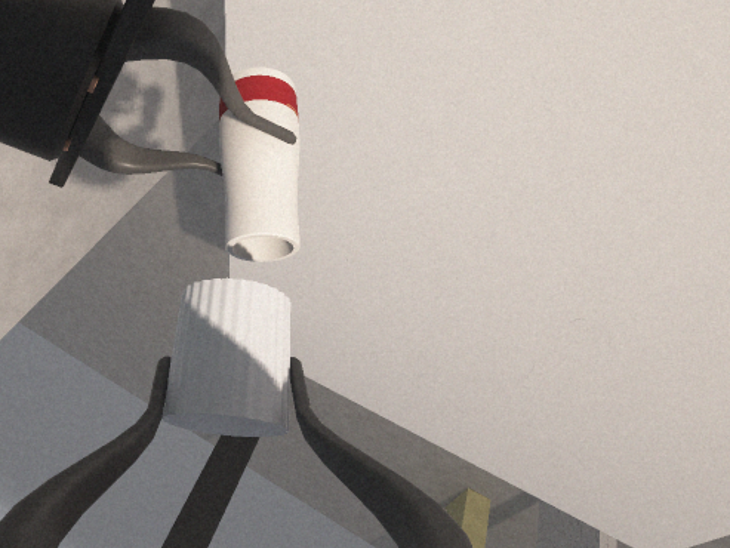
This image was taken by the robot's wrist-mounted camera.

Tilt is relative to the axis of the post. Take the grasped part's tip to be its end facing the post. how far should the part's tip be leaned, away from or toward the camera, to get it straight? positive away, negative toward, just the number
-6°
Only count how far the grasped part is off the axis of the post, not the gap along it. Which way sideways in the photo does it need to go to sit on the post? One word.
right
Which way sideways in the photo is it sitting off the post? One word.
left
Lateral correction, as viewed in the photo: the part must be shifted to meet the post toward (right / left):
Right
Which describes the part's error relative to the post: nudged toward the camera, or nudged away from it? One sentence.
It's nudged toward the camera.
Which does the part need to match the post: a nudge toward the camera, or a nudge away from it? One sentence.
It needs a nudge away from the camera.
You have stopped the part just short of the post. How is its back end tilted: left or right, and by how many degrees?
Left, 5°
